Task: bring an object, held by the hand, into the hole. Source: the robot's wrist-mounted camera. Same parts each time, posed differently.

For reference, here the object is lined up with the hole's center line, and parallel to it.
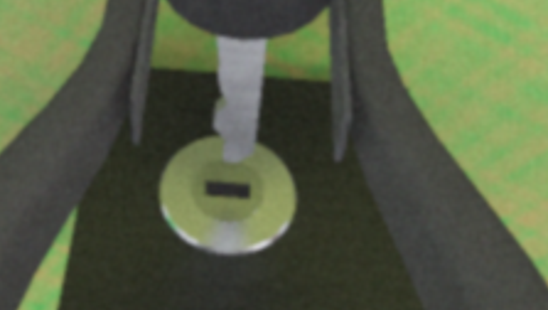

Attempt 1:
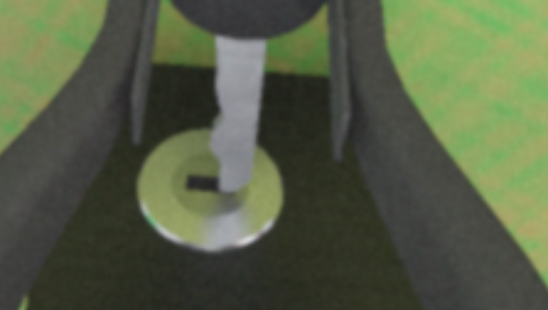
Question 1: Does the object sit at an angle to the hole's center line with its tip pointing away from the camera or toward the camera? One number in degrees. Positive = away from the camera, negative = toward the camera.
-8
